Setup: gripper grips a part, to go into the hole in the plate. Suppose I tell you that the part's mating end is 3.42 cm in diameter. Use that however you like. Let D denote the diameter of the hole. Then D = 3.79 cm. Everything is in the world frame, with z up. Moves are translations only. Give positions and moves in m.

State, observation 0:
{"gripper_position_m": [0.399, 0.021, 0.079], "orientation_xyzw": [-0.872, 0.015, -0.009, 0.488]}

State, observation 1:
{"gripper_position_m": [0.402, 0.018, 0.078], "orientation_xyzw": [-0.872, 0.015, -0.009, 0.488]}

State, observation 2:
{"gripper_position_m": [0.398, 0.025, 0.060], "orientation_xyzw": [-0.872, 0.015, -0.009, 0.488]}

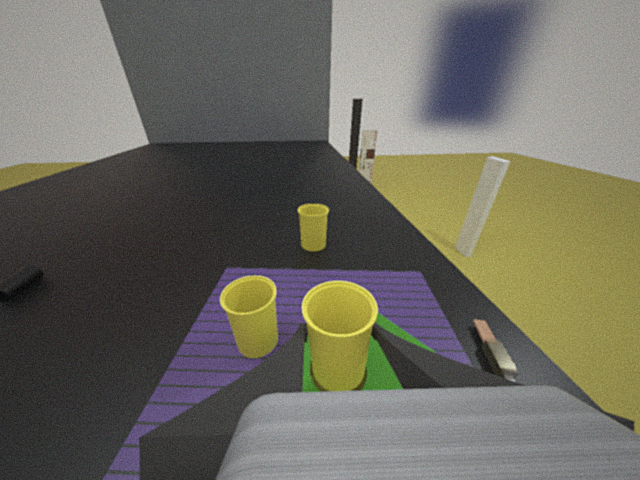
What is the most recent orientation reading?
[-0.872, 0.015, -0.009, 0.488]
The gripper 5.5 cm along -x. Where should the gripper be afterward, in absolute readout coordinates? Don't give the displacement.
[0.343, 0.025, 0.060]
